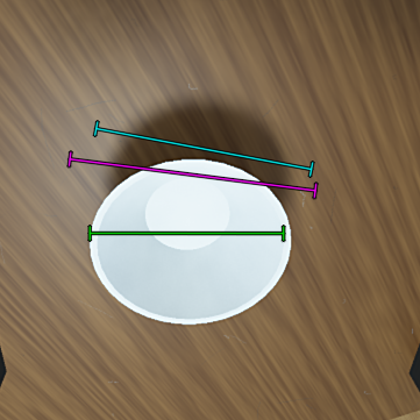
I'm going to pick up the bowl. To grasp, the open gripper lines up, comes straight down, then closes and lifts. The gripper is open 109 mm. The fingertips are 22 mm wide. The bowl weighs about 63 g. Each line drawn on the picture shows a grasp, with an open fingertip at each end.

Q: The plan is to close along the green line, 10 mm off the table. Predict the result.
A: It's held firmly, and lifts cleanly.
